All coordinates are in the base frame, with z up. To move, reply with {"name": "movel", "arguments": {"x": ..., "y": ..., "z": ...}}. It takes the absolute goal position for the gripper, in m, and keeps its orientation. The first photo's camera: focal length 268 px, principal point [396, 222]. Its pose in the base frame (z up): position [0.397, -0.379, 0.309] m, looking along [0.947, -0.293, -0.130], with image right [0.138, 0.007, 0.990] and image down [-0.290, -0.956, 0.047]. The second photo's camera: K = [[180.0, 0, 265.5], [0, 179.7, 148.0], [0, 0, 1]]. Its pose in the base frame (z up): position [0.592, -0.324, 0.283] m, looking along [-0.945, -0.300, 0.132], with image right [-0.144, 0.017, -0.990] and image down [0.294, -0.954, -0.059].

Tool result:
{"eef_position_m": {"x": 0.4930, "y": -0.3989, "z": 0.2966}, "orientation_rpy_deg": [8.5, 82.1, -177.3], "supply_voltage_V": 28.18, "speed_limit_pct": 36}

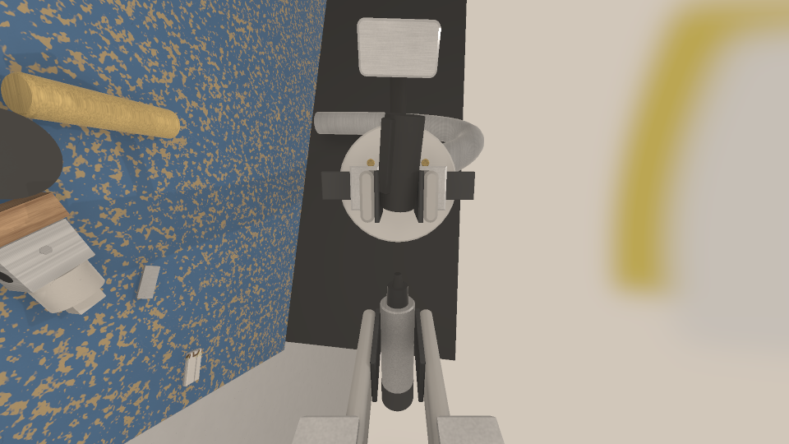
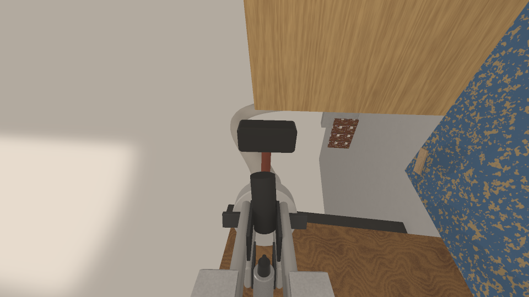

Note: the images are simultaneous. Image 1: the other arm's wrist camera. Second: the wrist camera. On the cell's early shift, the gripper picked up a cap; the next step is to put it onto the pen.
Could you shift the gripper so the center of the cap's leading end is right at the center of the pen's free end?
{"name": "movel", "arguments": {"x": 0.4887, "y": -0.4269, "z": 0.2975}}

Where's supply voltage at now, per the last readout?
28.18 V
